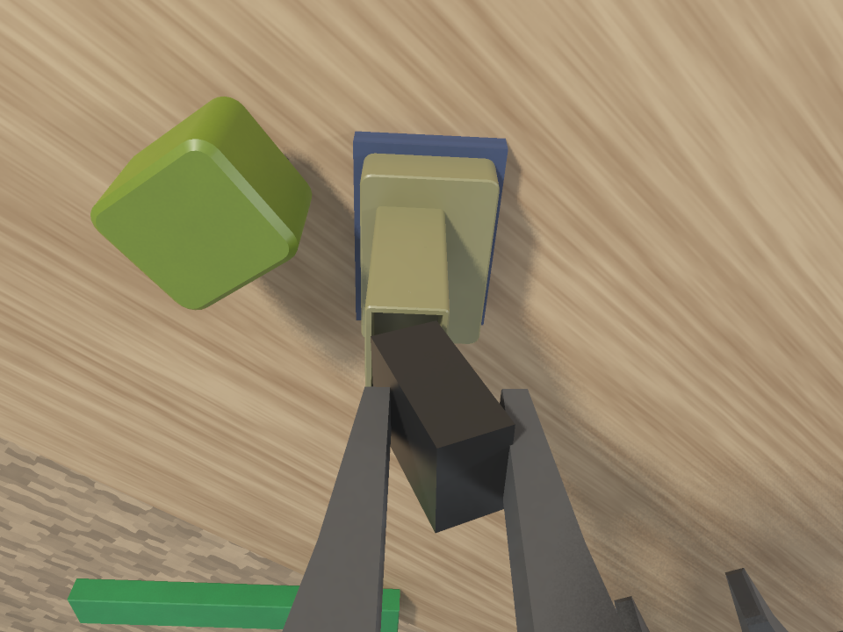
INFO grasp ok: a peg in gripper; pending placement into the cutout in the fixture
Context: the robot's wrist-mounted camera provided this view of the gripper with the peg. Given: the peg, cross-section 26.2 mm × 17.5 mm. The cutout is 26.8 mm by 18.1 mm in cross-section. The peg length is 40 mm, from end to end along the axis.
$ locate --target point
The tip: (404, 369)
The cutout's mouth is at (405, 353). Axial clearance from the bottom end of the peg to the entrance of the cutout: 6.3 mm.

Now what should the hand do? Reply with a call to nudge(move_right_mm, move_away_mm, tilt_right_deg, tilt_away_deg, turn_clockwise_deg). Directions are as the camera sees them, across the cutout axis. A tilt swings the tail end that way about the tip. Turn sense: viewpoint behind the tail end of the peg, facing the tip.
nudge(0.0, 0.0, -23, 5, 2)
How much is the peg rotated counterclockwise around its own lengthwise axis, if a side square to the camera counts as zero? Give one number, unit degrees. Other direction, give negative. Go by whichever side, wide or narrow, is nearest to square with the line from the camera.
-23
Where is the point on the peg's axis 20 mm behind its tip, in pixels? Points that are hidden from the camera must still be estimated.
(435, 419)
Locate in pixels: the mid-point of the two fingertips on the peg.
(444, 409)
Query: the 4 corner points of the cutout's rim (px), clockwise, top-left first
(371, 312), (442, 315), (436, 390), (371, 387)
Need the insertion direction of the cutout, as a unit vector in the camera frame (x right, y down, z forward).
[0.00, -0.63, 0.78]
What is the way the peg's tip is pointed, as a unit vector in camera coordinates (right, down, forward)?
[-0.39, -0.53, 0.76]
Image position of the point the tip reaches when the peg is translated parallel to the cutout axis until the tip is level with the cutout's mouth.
(405, 353)
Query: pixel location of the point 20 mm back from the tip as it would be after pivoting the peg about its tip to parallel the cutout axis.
(402, 428)
